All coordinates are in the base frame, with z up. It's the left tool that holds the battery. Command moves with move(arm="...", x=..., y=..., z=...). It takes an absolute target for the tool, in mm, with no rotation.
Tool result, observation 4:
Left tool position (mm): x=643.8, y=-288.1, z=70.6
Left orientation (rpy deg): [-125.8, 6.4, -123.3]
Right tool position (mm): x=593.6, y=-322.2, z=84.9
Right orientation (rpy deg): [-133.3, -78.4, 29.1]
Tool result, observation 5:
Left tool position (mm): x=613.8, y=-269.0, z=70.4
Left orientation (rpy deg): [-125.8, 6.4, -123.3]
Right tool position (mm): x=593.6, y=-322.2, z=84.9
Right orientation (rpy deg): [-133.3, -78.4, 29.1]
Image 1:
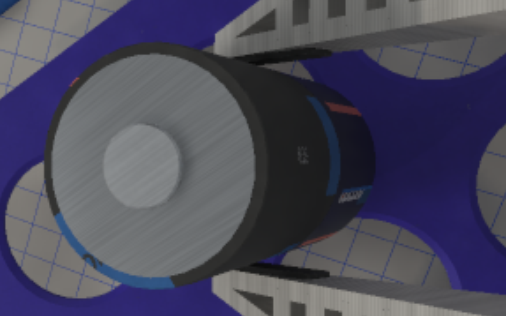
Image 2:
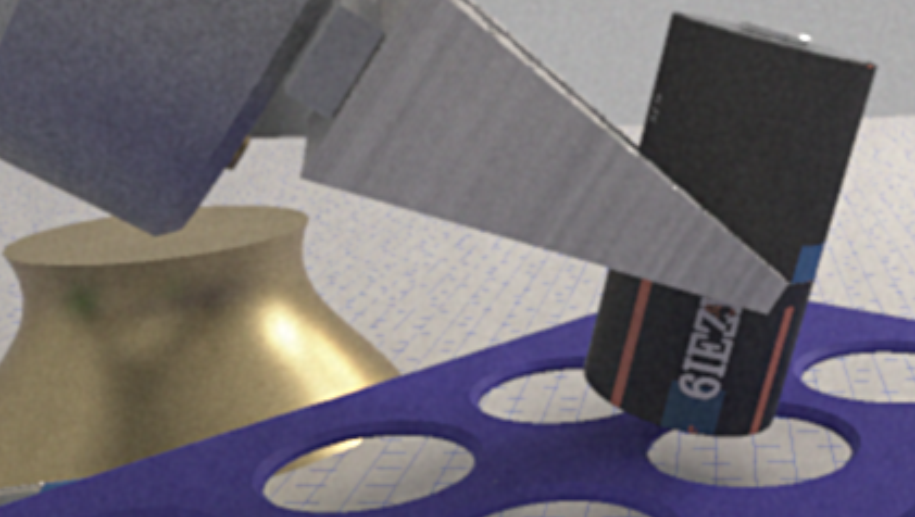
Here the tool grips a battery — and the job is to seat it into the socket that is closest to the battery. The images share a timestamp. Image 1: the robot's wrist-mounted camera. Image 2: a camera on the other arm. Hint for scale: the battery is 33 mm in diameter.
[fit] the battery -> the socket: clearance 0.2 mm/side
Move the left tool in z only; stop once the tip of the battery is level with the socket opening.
move(arm="left", x=613.8, y=-269.0, z=63.8)
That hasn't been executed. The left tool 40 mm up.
move(arm="left", x=613.8, y=-269.0, z=110.4)
